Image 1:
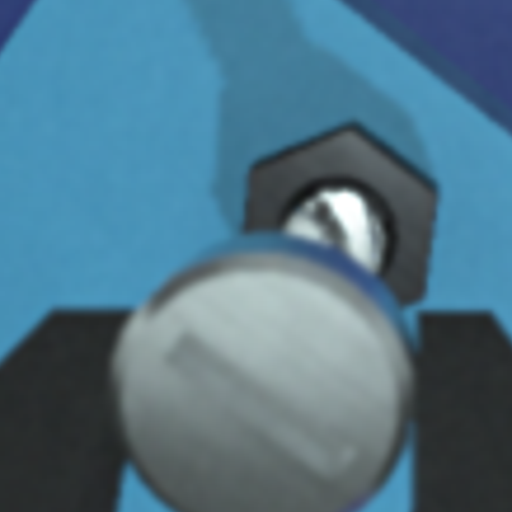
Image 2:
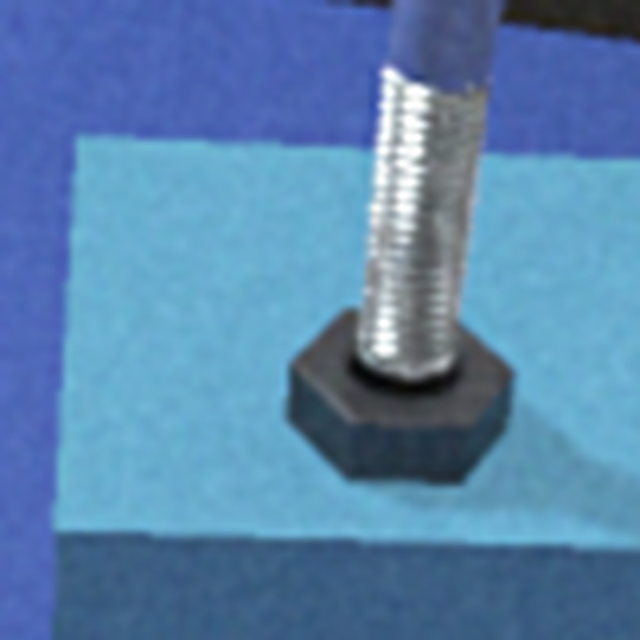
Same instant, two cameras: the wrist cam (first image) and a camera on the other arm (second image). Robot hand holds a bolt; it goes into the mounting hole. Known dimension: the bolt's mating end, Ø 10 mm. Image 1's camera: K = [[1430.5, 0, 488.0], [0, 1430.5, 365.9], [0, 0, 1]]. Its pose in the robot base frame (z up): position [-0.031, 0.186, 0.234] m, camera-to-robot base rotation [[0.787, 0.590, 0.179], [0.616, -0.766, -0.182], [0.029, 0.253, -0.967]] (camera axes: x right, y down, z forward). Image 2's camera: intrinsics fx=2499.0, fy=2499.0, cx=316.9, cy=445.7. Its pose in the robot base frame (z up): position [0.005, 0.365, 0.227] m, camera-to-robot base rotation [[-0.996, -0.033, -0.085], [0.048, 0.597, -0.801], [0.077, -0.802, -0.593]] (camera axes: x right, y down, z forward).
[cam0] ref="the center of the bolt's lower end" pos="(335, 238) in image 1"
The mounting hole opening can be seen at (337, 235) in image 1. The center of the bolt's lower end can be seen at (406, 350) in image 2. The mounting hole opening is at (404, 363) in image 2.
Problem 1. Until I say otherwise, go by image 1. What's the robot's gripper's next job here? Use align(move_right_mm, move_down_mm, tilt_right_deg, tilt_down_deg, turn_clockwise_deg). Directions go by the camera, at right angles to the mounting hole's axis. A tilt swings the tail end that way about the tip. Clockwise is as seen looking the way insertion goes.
align(0.1, 0.0, 0, 0, 0)
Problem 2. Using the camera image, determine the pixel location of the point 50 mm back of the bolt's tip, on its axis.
(282, 356)
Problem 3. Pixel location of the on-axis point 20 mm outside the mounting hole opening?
(321, 271)
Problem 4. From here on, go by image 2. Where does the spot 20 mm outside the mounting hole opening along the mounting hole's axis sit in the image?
(424, 192)
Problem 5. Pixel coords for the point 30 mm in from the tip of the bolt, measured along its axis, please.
(438, 85)
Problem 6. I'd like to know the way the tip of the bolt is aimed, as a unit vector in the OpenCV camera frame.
[-0.08, 0.80, 0.59]
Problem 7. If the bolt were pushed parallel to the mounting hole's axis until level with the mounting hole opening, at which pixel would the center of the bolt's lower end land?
(404, 362)
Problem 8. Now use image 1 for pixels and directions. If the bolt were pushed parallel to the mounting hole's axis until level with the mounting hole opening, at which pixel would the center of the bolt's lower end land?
(337, 235)
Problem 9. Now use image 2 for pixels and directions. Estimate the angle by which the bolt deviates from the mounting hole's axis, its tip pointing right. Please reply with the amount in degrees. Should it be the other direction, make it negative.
0
